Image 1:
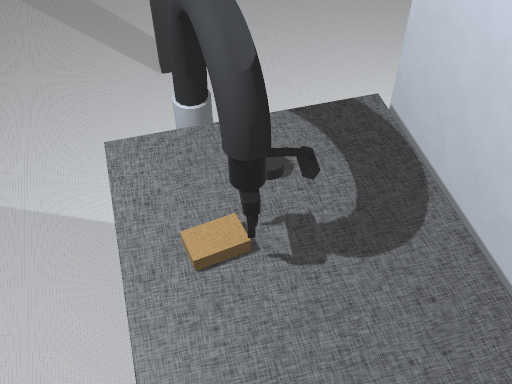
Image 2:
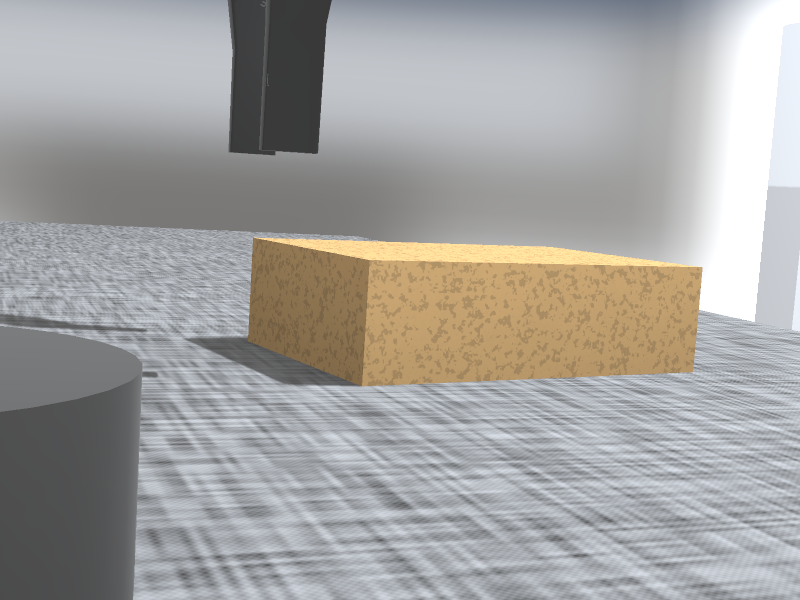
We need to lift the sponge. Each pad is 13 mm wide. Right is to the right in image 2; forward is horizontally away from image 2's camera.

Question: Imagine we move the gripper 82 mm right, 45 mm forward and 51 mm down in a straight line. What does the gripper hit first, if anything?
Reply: The sponge
